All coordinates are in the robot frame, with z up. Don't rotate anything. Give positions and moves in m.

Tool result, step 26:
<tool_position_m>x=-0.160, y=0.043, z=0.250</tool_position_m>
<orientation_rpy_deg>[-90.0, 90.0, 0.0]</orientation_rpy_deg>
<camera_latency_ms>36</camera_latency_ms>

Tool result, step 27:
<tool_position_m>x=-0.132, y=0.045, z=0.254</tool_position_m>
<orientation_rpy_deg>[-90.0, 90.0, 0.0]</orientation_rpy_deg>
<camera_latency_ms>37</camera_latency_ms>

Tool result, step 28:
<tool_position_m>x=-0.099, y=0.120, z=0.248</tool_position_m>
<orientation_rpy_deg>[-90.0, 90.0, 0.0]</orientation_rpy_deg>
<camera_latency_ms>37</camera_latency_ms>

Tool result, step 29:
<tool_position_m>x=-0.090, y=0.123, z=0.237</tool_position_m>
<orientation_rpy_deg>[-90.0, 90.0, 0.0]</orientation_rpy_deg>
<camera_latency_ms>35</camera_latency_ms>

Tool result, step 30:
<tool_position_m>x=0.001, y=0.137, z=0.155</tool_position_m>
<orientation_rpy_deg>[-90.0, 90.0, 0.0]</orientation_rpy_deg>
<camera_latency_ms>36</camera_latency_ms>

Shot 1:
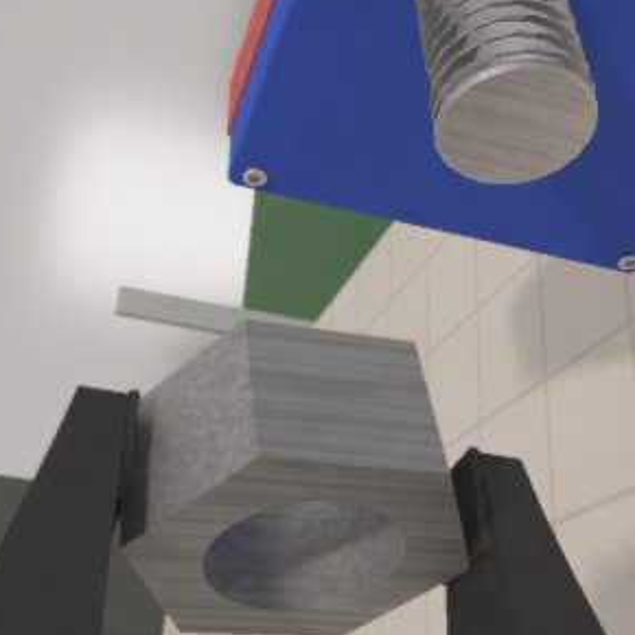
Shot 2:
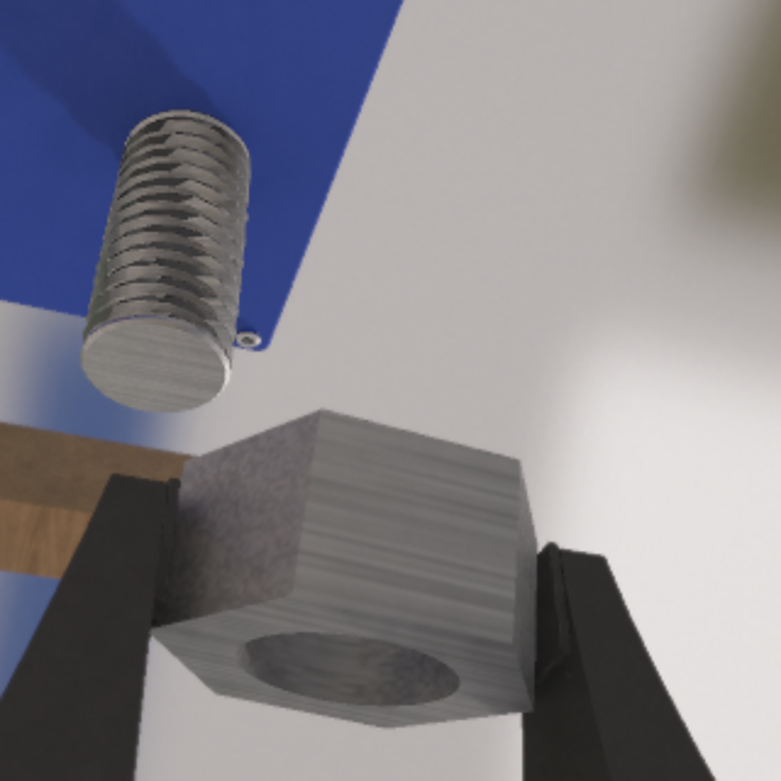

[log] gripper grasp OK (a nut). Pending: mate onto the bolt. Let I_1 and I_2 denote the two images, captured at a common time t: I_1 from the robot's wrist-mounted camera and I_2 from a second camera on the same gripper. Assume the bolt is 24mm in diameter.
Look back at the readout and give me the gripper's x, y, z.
x=0.001, y=0.137, z=0.155
